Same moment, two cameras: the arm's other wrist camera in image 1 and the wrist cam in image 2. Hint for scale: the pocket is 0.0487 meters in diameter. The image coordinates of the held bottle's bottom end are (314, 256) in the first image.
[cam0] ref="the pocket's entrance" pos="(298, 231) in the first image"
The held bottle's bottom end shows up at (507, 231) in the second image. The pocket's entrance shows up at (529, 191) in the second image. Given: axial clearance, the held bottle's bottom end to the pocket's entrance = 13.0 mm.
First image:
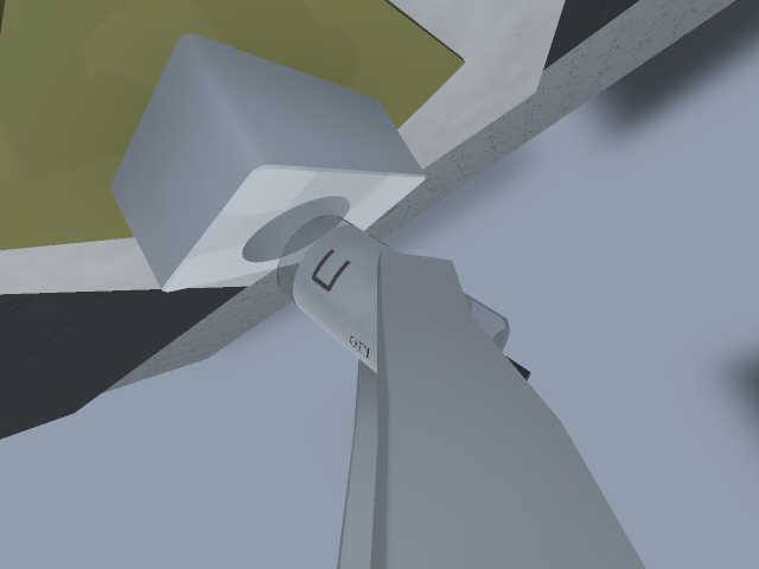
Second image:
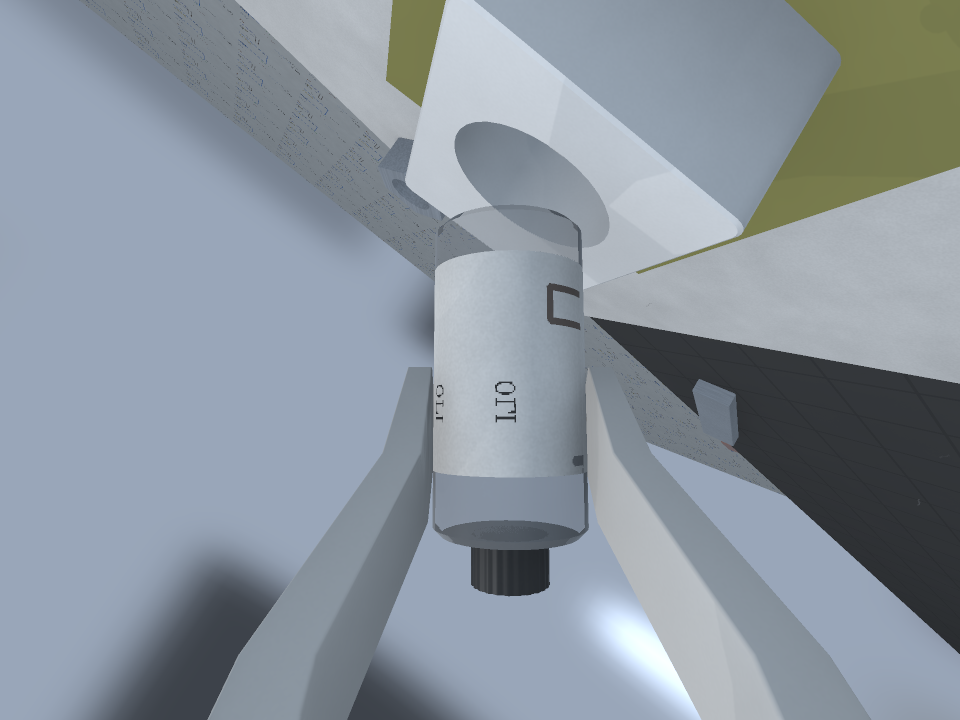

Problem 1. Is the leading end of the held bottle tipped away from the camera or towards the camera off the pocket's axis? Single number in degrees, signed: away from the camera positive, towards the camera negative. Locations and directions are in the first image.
27
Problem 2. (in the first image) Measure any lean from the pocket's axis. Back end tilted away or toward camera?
toward
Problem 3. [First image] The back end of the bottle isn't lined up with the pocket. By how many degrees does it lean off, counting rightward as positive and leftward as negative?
+19°
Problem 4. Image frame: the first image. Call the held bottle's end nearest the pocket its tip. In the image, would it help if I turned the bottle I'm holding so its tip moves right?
Yes
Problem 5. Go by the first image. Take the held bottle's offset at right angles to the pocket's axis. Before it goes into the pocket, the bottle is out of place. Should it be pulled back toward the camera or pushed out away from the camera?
Pushed out
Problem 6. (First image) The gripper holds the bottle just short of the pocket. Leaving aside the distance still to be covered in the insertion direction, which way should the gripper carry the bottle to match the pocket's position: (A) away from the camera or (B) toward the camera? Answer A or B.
A
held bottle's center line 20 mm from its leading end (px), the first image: (348, 281)
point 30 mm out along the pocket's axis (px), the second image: (470, 281)
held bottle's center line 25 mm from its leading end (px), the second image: (508, 323)
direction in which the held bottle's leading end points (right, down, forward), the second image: [0.00, -0.99, 0.12]
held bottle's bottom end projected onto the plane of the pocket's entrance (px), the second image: (533, 193)
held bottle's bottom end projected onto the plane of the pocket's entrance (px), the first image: (299, 229)
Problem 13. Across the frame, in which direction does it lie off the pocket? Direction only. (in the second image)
right
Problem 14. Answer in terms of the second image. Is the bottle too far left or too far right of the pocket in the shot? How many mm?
Right, 1 mm
